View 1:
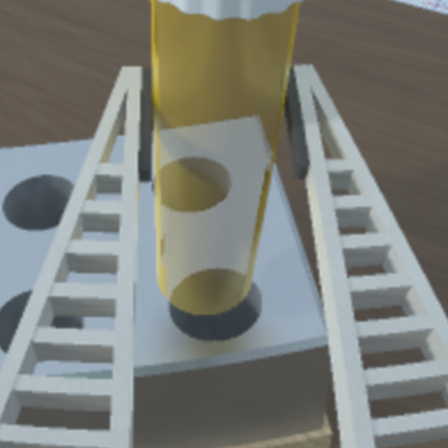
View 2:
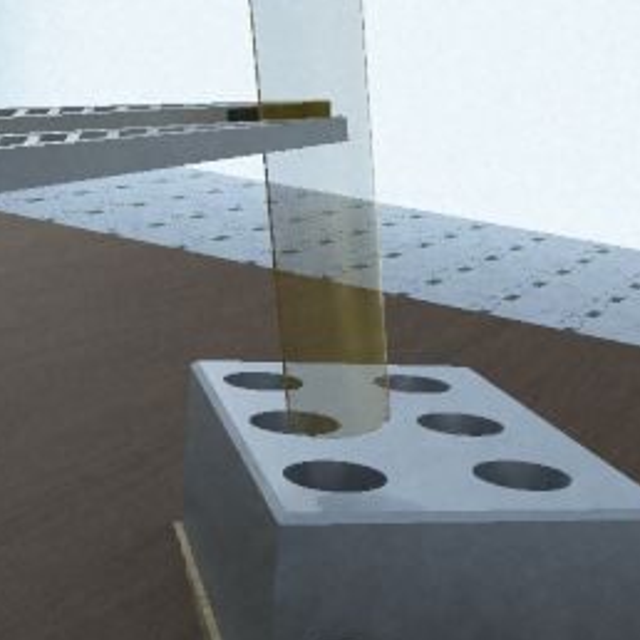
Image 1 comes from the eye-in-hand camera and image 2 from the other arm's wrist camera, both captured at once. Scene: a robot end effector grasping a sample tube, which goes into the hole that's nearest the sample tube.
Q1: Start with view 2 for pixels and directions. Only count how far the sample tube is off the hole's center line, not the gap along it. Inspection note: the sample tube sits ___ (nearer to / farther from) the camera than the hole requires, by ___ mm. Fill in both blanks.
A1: Farther from, 2.0 mm

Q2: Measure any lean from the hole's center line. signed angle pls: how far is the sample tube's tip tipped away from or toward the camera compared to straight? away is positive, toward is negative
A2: +7°

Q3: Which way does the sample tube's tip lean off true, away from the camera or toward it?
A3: Away

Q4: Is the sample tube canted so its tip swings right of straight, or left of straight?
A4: Right

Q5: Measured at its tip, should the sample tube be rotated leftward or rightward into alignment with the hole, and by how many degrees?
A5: Leftward, 9°

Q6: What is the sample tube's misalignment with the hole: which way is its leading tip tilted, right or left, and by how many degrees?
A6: Right, 9 degrees
